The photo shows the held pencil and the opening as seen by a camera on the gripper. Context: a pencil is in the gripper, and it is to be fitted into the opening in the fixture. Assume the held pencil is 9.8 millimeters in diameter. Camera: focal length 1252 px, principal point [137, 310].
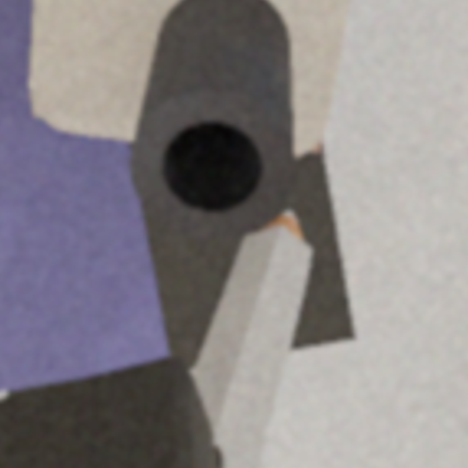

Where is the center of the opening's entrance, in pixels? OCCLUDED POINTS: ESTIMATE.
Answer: [211, 167]

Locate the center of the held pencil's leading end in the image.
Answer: [289, 214]

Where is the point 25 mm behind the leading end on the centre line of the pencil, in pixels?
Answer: [266, 290]

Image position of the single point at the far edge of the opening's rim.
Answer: [211, 212]

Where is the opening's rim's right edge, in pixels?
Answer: [262, 168]

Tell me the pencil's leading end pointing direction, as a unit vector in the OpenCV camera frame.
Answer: [0.22, -0.43, 0.87]

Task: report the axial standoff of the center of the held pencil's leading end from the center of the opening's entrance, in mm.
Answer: 0.2

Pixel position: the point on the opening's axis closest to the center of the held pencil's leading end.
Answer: [211, 168]

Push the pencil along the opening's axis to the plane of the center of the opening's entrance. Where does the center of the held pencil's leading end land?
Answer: [289, 214]

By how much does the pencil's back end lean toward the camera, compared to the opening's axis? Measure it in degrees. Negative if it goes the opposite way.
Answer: 5

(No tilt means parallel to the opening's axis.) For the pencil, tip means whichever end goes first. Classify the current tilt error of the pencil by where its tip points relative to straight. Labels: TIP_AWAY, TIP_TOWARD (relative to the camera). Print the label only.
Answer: TIP_AWAY

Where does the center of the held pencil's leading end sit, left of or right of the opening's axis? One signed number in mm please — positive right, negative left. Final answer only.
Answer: 10.8

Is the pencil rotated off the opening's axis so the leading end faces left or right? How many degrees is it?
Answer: 7 deg right

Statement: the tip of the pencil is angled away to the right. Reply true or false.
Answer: true

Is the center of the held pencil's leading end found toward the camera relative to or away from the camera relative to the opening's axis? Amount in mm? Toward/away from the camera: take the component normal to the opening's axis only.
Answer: 6.8 mm away

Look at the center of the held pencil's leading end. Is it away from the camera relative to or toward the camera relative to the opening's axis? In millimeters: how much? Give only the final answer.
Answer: 6.8 mm away
